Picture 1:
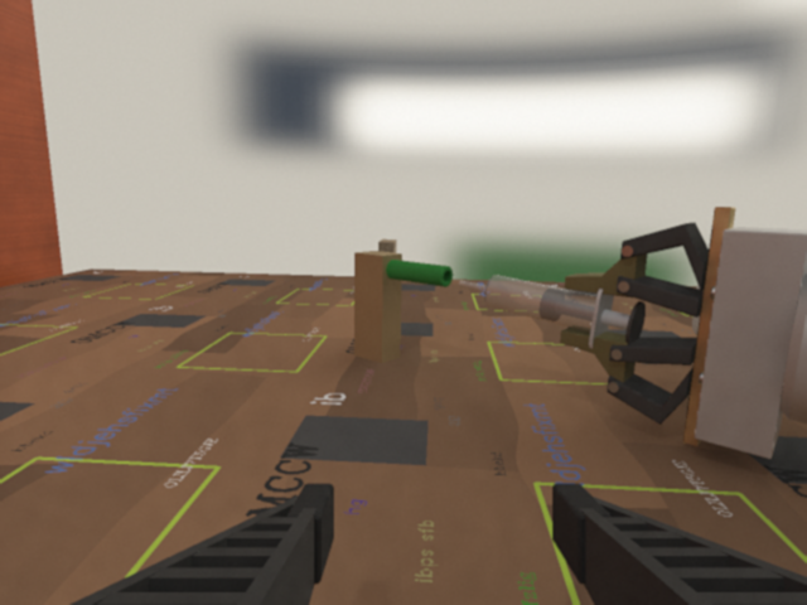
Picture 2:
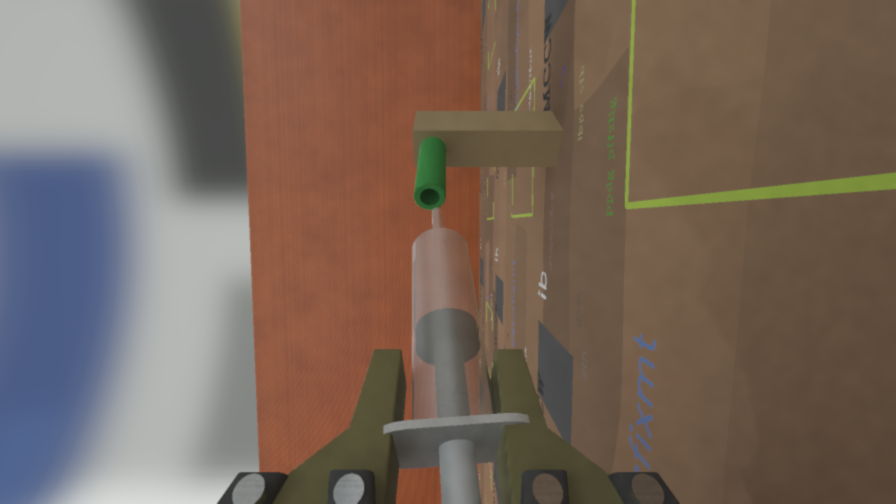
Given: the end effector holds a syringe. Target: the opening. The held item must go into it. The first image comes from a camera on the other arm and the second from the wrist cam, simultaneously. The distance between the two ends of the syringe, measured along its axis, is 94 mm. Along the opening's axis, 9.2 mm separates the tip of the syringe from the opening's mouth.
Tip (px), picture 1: [460, 283]
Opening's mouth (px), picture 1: [447, 276]
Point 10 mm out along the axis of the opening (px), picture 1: [462, 278]
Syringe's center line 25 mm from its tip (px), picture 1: [500, 292]
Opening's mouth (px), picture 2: [429, 197]
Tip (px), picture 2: [436, 211]
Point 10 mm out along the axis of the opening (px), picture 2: [428, 212]
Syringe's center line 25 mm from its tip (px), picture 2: [440, 258]
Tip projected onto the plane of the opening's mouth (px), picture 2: [437, 197]
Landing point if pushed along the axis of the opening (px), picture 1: [447, 281]

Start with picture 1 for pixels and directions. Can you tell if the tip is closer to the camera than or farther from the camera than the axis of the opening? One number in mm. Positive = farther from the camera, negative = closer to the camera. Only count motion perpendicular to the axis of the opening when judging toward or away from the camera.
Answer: 0.4

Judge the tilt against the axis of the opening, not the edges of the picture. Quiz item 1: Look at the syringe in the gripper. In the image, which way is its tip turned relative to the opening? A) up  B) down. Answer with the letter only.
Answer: A

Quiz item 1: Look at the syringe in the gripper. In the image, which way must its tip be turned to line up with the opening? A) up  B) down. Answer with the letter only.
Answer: B

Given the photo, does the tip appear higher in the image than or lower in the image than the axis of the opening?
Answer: Lower

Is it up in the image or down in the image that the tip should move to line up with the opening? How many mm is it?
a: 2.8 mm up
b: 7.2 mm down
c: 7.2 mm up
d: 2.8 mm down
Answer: a
